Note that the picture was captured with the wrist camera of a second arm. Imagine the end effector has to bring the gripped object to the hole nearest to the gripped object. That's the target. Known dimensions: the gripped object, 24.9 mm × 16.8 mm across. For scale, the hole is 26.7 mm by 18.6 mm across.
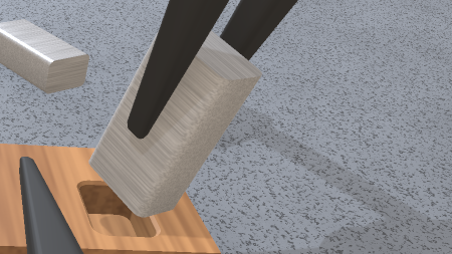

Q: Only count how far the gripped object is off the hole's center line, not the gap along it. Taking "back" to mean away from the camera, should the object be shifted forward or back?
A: forward

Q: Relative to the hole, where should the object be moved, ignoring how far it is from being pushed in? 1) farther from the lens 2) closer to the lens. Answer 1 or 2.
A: 2

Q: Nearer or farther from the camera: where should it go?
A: nearer

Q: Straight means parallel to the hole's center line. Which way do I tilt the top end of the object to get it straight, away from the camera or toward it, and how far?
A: Away from the camera, 4 degrees

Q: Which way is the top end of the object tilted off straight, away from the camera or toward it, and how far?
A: Toward the camera, 4 degrees

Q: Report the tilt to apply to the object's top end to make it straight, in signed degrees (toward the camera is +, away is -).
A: -4°

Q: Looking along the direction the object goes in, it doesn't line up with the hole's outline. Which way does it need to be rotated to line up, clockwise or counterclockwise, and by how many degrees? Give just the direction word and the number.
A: clockwise 29

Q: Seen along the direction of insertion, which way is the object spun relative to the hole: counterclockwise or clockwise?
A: It's spun counterclockwise.

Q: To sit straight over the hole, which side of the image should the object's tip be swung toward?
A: Right

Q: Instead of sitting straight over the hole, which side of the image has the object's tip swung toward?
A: Left

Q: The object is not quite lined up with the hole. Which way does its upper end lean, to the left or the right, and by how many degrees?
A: To the right, 13°

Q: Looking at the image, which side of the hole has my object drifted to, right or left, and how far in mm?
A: Right, 2.2 mm
